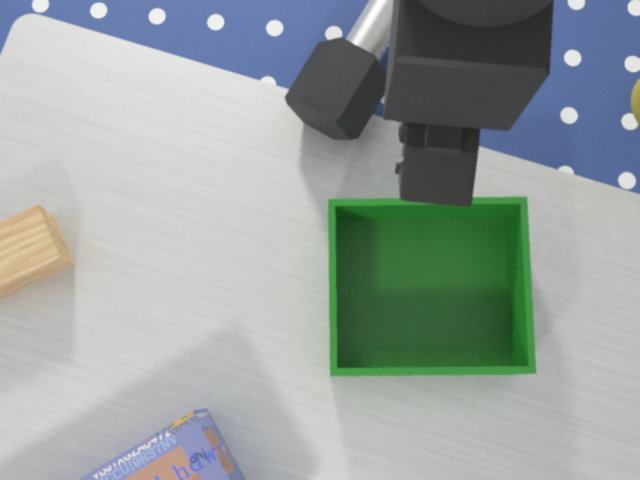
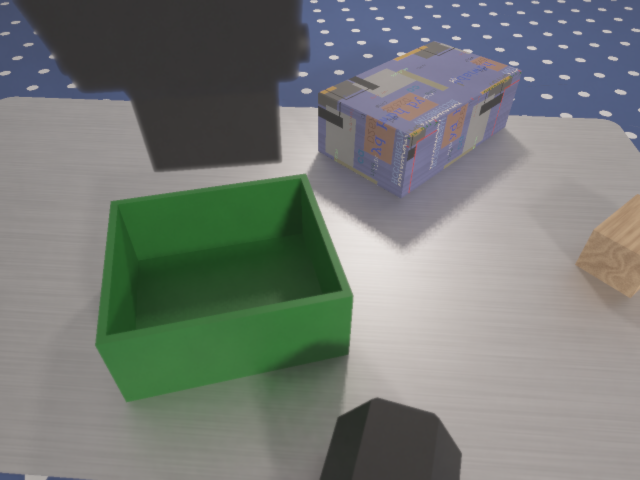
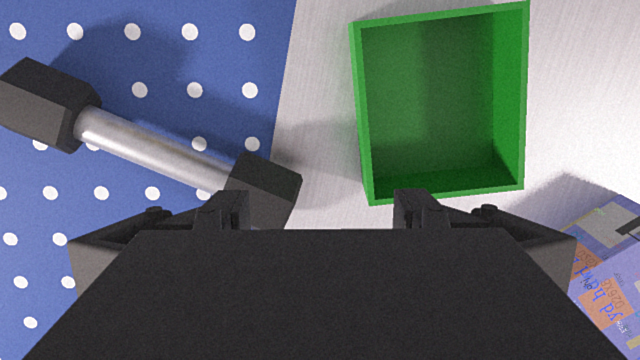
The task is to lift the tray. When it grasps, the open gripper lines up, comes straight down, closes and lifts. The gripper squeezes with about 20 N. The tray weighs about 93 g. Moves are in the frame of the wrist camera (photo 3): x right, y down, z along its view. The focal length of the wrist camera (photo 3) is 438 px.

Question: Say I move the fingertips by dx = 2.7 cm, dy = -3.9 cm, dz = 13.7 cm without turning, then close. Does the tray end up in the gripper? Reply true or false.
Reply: true

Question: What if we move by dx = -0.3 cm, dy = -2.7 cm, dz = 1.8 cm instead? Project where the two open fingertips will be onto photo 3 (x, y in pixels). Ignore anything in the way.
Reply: (249, 146) and (376, 145)

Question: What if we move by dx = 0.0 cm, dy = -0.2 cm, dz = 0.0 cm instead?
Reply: (250, 215) and (392, 214)

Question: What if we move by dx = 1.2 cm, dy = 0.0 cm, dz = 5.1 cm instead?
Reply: (294, 210) and (400, 209)

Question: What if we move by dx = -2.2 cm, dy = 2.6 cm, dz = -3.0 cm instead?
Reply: (153, 324) and (330, 323)

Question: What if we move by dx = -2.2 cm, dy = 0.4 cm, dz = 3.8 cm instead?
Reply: (213, 221) and (327, 220)

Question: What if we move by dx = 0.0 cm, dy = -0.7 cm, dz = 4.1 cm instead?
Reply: (265, 194) and (377, 194)

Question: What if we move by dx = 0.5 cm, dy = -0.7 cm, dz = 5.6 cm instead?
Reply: (279, 194) and (383, 193)

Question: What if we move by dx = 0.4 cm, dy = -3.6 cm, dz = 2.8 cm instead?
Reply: (270, 125) and (389, 124)
